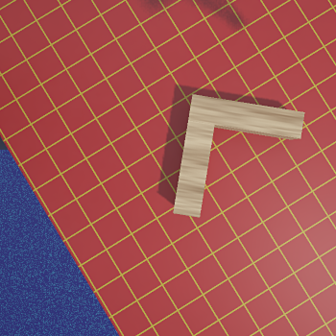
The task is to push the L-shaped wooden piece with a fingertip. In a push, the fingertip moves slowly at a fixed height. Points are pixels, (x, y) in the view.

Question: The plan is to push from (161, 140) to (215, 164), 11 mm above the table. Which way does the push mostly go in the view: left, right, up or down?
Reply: right

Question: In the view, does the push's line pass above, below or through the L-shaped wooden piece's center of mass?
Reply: Below it

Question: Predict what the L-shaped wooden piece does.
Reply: It slides, and turns counterclockwise by about 25° (seen from above).
